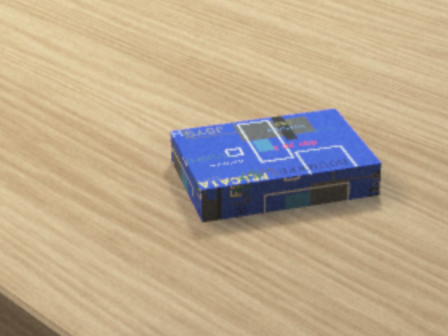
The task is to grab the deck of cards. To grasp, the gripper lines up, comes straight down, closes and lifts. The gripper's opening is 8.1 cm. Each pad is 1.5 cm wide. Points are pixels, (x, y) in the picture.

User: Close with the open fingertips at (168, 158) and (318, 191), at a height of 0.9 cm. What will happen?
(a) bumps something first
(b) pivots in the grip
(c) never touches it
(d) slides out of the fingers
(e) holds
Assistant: a
